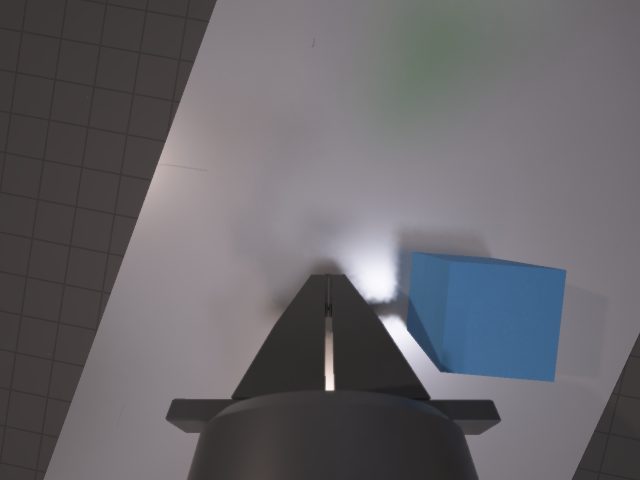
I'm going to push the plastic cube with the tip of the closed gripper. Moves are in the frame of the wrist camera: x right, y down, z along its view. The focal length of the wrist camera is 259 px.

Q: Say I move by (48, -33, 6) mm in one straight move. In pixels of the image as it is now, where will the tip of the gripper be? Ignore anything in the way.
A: (420, 214)

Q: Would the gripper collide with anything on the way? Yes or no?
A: Yes
